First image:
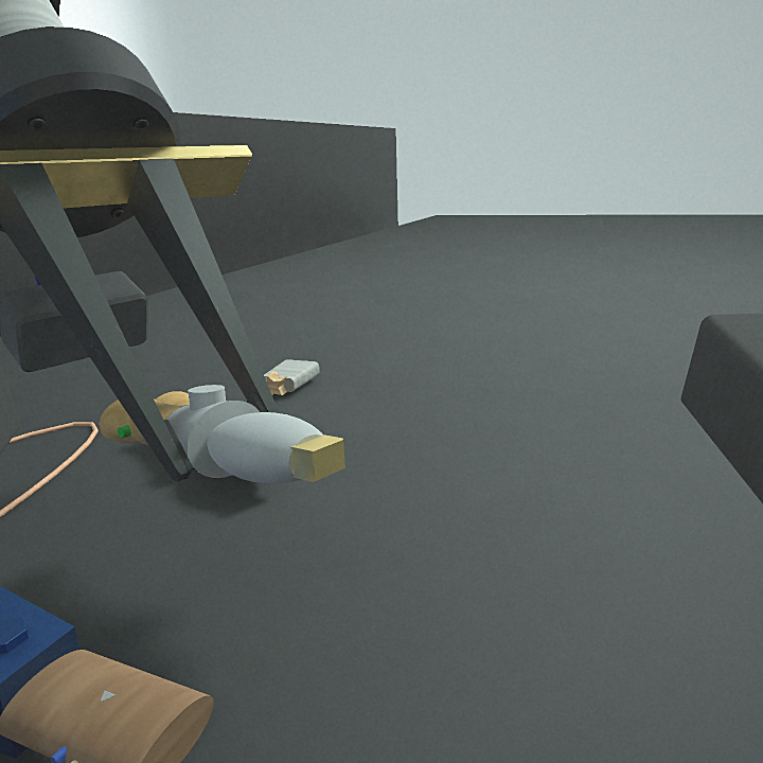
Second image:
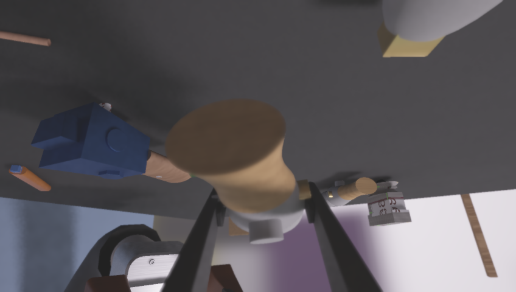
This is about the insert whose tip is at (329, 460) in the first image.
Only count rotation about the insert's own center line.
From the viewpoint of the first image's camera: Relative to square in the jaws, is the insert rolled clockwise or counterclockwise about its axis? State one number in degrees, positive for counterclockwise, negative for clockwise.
-4
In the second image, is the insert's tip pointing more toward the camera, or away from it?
away
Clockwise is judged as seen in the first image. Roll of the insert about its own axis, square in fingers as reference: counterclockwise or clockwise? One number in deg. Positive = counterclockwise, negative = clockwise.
-4
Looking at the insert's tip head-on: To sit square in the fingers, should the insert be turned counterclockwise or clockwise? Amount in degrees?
counterclockwise, 4°
